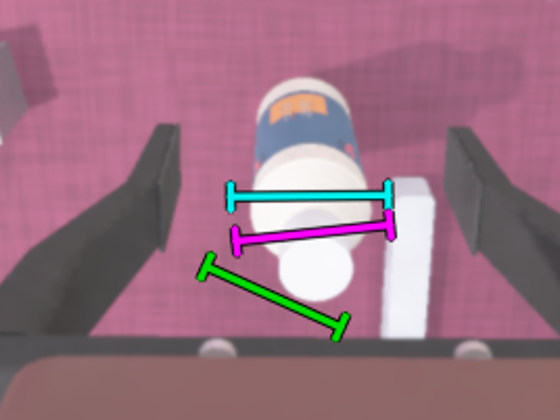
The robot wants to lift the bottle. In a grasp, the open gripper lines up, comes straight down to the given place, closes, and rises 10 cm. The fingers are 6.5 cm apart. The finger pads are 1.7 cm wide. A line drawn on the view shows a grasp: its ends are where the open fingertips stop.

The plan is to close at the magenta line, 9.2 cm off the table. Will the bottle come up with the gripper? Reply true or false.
true
